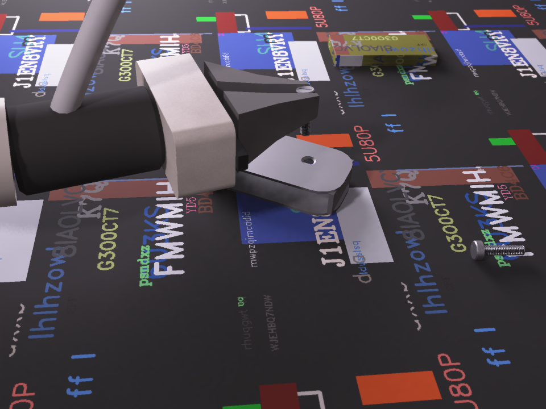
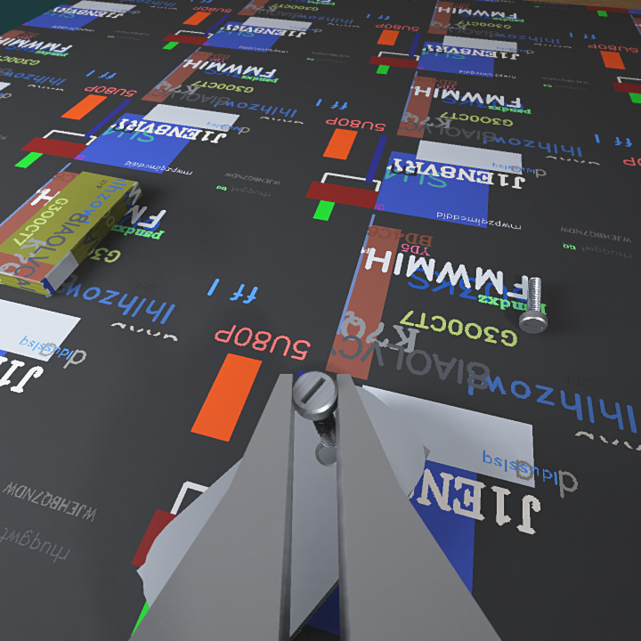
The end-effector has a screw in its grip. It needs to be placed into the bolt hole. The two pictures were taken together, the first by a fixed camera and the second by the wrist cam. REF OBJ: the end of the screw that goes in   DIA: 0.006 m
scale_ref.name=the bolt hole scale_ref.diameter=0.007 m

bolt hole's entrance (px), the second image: (329, 452)
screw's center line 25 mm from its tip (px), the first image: (305, 96)
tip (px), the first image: (305, 134)
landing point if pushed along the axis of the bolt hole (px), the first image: (303, 161)
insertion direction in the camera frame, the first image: [-0.04, 0.76, 0.65]
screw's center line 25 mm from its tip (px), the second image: (316, 398)

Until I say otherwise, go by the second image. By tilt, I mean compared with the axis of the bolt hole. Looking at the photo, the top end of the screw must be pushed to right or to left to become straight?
right
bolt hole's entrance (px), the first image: (308, 160)
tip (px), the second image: (330, 438)
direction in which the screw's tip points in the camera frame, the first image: [0.03, 0.85, 0.53]

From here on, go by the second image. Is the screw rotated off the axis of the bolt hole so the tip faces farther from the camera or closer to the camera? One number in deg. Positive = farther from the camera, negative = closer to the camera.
1.6
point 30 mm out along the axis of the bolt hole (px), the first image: (312, 120)
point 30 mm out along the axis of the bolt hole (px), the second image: (331, 412)
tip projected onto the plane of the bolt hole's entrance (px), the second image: (328, 463)
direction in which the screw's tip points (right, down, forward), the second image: [0.17, 0.60, 0.78]

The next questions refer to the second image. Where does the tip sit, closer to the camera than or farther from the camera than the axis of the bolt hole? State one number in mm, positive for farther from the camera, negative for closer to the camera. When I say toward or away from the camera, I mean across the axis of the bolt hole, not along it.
-3.8

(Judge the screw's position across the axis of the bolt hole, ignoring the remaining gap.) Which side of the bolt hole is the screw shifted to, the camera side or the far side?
The camera side, 3.8 mm.
